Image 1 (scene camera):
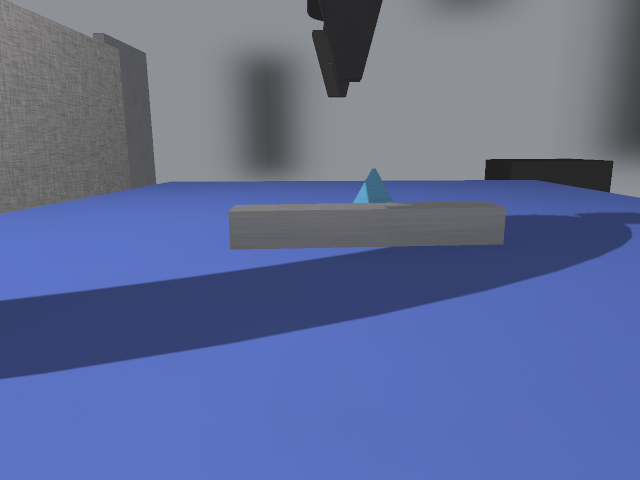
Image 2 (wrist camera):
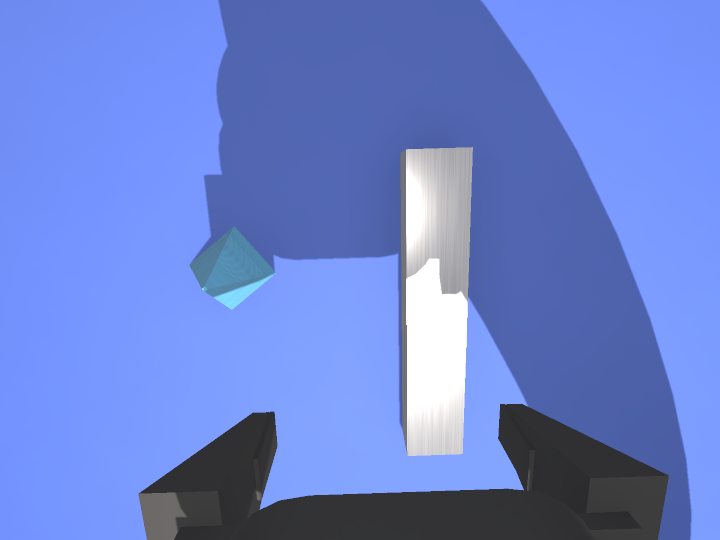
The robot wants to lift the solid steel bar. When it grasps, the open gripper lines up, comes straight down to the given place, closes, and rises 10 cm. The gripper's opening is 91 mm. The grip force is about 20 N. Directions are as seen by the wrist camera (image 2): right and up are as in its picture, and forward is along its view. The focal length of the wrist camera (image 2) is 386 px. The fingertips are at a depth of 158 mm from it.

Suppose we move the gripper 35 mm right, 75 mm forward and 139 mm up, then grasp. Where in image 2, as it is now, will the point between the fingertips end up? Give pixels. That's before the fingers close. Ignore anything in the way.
(436, 143)

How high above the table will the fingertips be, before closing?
12 mm

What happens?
It swings in the fingers, since they grip too far from its center of mass.

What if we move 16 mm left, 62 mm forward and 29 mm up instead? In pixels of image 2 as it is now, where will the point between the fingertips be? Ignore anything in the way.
(351, 330)

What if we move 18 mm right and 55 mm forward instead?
(412, 384)
